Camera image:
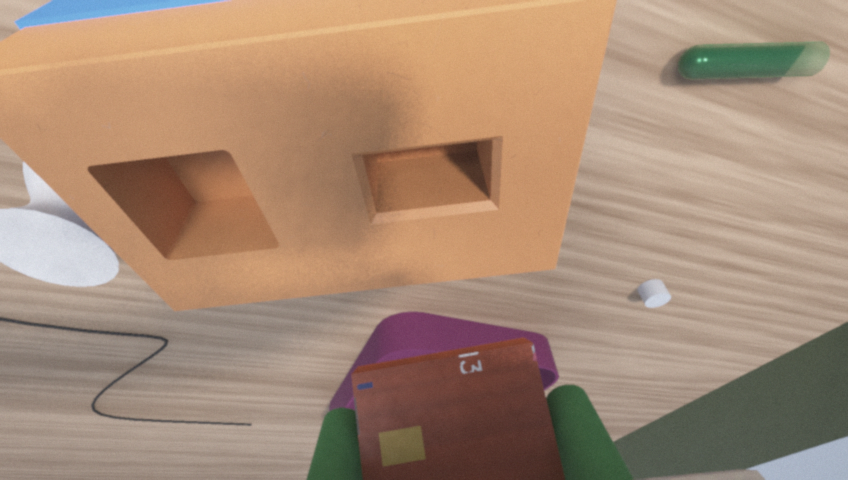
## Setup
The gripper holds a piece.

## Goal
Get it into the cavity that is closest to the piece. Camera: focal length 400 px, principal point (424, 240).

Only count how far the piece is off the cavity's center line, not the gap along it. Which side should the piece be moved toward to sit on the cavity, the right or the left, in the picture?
right
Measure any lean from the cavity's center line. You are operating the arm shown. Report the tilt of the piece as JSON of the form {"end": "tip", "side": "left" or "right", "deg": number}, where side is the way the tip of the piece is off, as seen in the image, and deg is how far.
{"end": "tip", "side": "left", "deg": 4}
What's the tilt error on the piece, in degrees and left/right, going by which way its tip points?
4° left
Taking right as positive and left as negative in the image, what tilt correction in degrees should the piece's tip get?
4°
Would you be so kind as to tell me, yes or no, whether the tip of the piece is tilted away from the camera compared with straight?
No
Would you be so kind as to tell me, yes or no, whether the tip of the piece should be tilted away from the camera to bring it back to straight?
Yes
